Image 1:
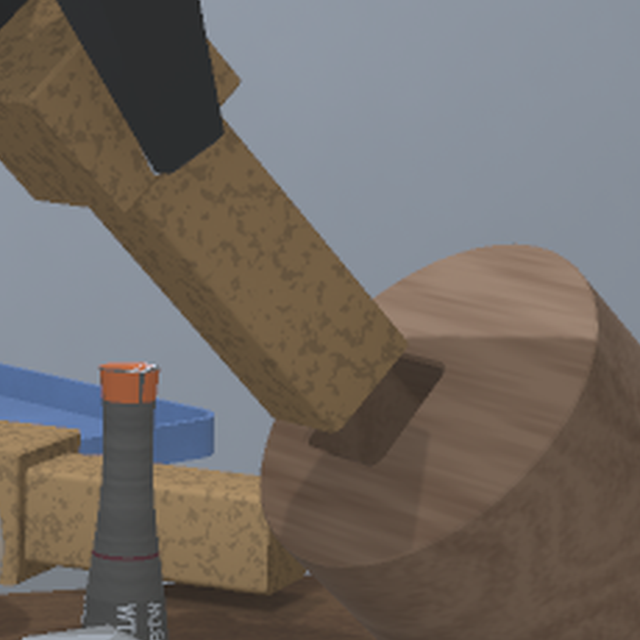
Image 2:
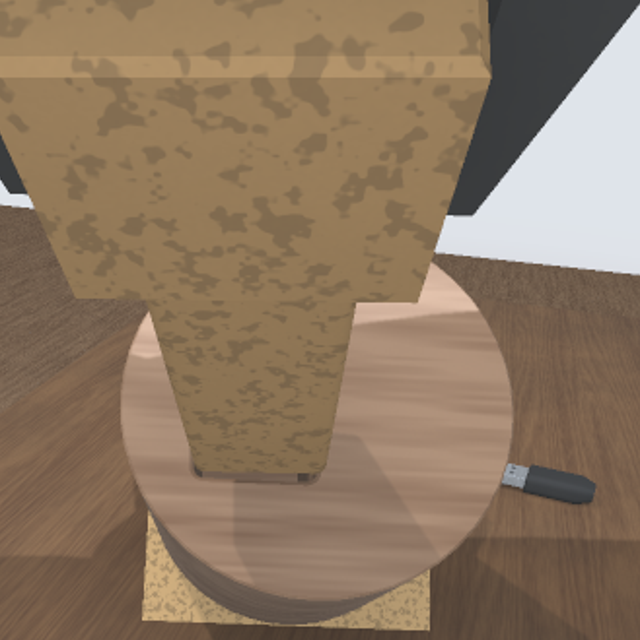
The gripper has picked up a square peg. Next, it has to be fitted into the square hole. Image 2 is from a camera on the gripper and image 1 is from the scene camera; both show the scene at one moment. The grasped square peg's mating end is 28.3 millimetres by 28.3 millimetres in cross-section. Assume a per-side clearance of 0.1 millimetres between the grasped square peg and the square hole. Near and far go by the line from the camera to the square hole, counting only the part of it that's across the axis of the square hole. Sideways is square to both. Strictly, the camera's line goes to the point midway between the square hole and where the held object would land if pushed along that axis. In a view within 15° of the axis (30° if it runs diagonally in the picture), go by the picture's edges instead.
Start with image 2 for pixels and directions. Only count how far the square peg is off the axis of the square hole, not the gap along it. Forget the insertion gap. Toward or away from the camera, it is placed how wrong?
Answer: Too much toward the camera
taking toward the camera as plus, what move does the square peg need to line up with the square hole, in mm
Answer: -2.1 mm
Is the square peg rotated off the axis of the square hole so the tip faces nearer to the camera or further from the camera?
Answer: Nearer
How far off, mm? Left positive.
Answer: -0.8 mm
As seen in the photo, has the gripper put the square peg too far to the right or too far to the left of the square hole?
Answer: It has put it too far to the right.
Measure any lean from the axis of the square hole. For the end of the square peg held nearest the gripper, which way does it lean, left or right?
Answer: left
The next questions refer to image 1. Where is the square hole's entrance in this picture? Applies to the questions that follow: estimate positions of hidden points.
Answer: (373, 404)
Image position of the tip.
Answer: (339, 380)
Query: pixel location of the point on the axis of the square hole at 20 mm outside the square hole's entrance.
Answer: (324, 352)
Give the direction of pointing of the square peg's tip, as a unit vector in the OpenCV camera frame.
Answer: [0.56, 0.66, 0.50]
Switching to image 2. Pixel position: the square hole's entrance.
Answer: (257, 419)
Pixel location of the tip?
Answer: (261, 410)
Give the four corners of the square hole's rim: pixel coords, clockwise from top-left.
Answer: (198, 359), (319, 364), (317, 481), (193, 476)
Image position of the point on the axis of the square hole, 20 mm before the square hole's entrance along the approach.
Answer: (261, 388)
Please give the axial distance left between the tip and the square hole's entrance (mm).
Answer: 12.3 mm
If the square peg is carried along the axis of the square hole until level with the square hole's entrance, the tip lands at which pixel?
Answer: (259, 428)
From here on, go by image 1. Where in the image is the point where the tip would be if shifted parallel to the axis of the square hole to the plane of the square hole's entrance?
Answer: (369, 412)
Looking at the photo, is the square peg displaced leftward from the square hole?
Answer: Yes
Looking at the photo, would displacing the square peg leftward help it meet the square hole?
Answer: No
